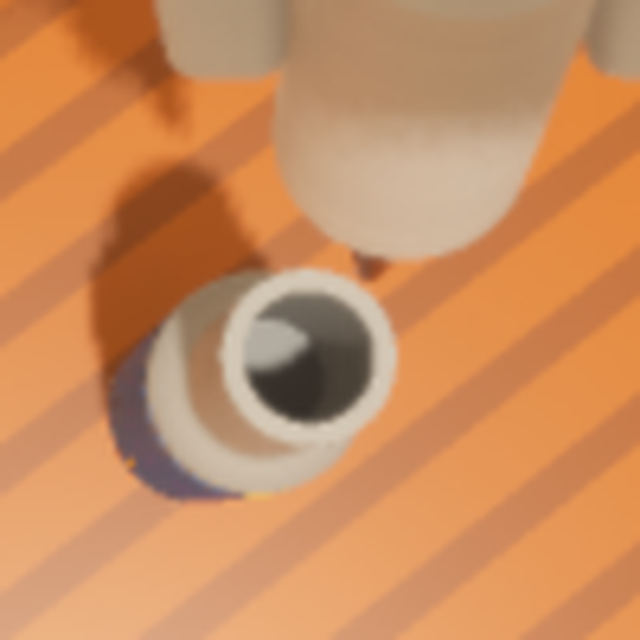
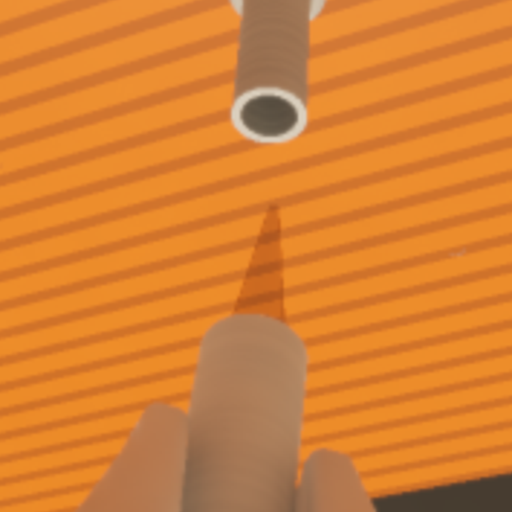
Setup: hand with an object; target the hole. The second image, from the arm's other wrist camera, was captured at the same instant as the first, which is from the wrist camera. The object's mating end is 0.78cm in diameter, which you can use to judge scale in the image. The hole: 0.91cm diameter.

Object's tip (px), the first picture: (369, 270)
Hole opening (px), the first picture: (309, 357)
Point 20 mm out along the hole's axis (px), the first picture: (351, 335)
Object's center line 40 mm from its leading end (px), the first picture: (421, 54)
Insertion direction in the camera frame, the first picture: [-0.09, 0.14, 0.99]
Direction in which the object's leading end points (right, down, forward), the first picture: [0.00, 0.30, 0.95]
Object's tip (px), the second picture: (273, 209)
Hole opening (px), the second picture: (269, 116)
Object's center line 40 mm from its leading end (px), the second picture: (242, 438)
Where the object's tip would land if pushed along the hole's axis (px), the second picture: (280, 100)
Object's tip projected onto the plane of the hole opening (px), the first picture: (321, 300)
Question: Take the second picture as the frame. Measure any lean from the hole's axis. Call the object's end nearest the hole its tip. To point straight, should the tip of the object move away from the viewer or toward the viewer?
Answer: toward
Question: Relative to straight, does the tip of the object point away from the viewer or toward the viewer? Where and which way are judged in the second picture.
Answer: away
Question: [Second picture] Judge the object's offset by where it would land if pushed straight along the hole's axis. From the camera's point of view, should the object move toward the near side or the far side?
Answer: Toward the far side.
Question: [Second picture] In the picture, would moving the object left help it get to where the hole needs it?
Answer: Yes
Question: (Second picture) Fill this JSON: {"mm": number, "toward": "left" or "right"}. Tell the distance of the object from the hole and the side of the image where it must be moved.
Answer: {"mm": 1.5, "toward": "left"}
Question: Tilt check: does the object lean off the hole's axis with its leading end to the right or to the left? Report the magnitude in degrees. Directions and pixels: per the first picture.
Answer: Right, 5 degrees
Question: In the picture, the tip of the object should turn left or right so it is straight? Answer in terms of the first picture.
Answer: left
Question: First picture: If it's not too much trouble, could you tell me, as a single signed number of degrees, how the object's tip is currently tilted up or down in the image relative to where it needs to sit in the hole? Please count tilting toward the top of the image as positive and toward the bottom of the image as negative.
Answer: -9°
